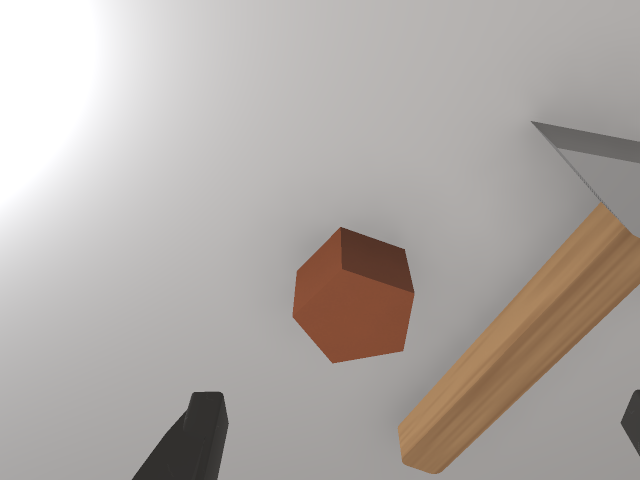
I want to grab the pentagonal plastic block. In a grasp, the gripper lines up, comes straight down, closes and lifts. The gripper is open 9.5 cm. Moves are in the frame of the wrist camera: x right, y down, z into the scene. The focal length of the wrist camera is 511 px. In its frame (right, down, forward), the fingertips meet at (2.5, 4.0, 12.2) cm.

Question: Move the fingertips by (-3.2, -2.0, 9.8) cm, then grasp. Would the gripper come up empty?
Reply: No

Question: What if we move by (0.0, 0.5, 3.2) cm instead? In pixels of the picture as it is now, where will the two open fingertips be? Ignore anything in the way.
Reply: (245, 391) and (561, 389)
